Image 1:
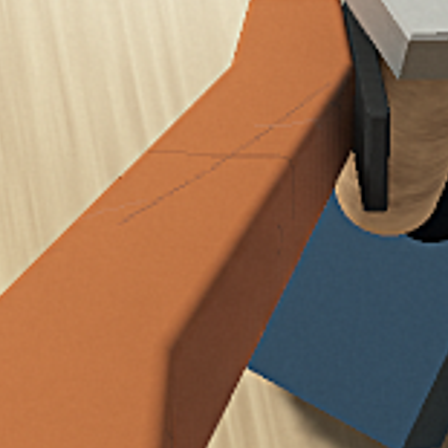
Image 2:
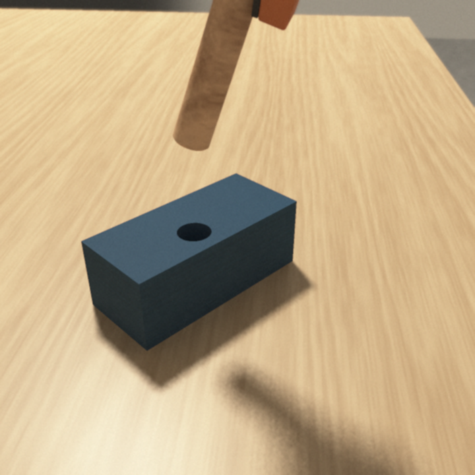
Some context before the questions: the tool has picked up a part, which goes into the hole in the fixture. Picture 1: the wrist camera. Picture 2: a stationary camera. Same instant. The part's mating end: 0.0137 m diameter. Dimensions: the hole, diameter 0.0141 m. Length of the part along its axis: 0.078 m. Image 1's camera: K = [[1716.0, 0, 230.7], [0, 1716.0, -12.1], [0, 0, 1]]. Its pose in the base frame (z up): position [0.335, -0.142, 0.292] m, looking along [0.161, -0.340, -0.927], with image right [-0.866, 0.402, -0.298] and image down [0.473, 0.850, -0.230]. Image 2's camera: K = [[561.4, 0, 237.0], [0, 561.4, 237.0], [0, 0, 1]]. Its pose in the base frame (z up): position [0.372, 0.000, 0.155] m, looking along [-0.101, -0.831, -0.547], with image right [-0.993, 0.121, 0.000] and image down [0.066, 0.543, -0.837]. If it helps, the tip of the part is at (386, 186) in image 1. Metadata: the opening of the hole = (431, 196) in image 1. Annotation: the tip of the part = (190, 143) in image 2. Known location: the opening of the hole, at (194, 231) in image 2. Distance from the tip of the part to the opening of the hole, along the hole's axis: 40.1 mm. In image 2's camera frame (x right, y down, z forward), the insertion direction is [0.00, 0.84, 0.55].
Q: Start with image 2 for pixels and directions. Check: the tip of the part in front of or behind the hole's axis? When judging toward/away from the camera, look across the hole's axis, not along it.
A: In front
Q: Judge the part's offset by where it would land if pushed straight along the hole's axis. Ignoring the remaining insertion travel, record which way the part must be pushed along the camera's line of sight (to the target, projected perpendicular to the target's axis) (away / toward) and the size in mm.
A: Away, 3.8 mm
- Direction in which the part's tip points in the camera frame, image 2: [-0.32, 0.82, 0.48]
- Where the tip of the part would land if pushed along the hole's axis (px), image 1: (442, 218)
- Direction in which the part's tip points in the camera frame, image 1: [0.00, 0.38, 0.92]
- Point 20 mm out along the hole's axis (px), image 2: (191, 188)
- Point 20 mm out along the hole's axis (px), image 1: (405, 180)
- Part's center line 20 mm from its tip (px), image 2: (206, 91)
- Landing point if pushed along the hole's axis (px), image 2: (194, 237)
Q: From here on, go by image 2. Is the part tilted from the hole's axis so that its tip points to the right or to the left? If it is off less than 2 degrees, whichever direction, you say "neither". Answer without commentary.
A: Left
